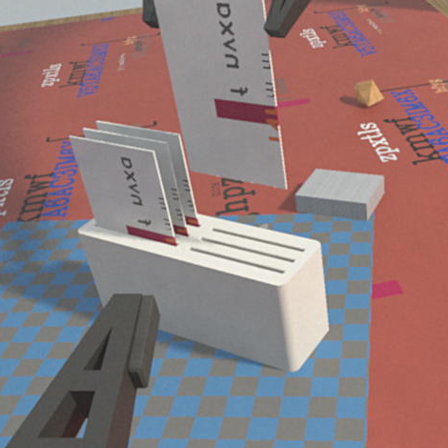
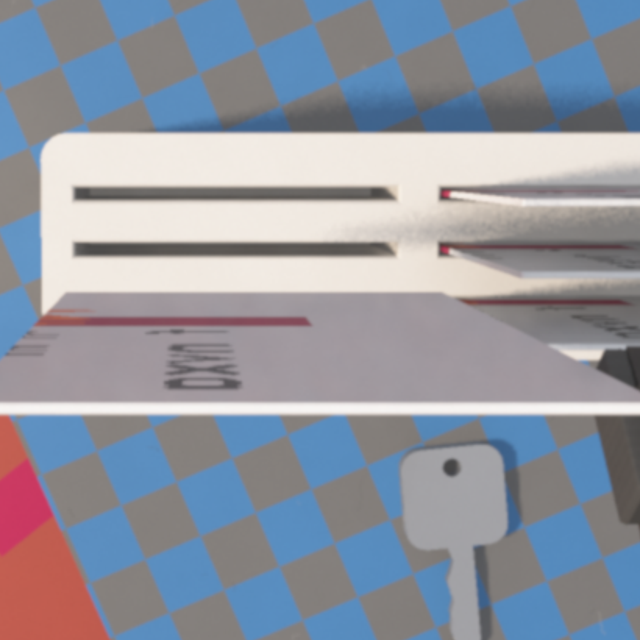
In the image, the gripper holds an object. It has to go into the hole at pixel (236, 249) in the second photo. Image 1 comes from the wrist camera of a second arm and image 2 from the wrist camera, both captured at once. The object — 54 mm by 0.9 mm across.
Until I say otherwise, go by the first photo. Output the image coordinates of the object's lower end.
[236, 179]
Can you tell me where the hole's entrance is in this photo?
[245, 248]
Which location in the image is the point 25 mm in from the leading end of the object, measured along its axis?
[228, 129]
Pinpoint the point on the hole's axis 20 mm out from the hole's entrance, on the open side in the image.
[239, 213]
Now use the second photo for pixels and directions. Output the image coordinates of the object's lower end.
[254, 294]
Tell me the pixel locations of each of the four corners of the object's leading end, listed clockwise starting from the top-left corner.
[75, 291], [432, 291], [432, 297], [75, 298]
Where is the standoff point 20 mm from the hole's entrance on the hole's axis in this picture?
[240, 257]
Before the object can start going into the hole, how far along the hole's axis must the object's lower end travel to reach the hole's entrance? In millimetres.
36.0 mm
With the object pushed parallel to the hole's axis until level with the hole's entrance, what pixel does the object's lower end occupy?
[243, 273]
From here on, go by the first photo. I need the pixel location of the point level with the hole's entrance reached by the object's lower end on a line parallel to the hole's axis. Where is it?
[247, 244]
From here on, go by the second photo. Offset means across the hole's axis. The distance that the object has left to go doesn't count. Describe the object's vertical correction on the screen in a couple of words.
Move it up
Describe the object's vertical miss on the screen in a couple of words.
Too far down
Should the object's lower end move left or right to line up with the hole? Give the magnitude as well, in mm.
left, 1.3 mm
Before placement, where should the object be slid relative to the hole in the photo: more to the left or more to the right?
It should be slid more to the left.
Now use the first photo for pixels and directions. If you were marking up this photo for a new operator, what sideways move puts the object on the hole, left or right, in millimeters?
Left, 1.6 mm
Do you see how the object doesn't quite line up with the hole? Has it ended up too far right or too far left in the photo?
It's ended up too far right.
